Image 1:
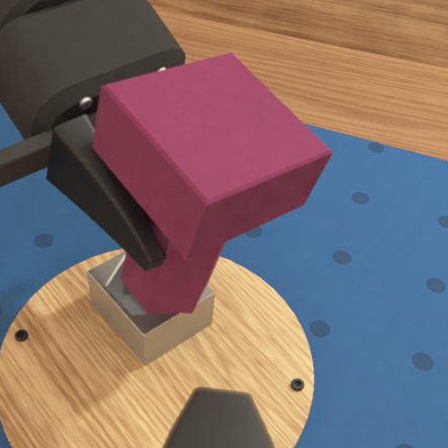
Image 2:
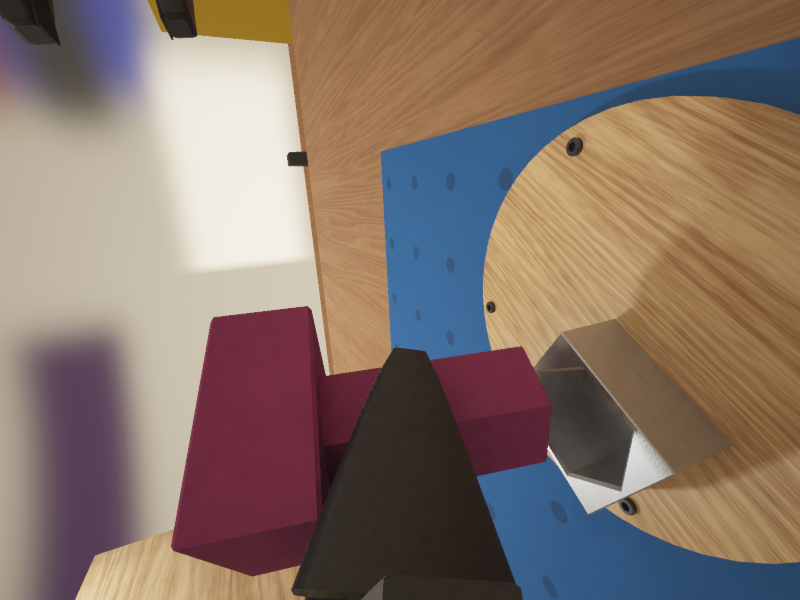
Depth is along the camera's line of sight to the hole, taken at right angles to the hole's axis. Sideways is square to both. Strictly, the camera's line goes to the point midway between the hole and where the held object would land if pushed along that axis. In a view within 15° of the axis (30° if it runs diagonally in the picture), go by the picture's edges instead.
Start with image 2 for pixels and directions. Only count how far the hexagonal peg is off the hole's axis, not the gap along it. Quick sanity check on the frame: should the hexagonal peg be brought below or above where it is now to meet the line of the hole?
Below

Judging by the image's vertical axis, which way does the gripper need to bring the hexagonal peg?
Down

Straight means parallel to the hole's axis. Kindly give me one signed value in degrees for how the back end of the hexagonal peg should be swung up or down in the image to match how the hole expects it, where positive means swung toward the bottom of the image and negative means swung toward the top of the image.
+7°

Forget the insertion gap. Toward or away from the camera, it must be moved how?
Toward the camera

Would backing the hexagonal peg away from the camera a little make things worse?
Yes

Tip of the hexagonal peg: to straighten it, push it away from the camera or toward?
Away

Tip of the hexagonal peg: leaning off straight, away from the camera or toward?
Toward

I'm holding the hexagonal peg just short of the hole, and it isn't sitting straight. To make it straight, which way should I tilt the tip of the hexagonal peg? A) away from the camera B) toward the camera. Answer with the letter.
A
